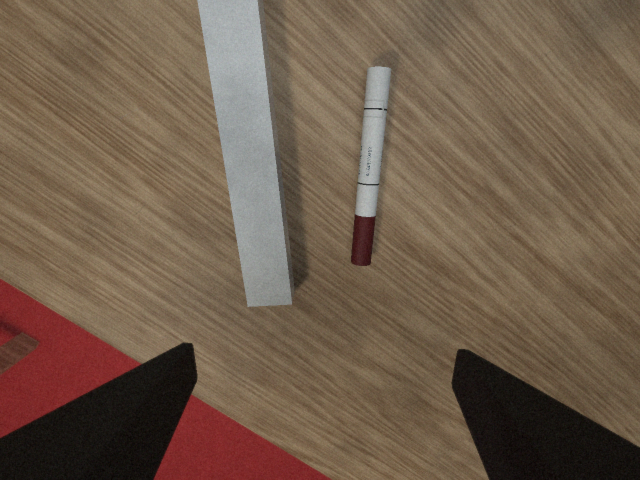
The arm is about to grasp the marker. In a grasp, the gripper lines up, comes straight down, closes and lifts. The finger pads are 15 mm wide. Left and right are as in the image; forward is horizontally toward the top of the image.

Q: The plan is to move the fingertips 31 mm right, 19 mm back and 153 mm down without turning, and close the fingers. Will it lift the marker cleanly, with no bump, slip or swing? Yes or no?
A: Yes
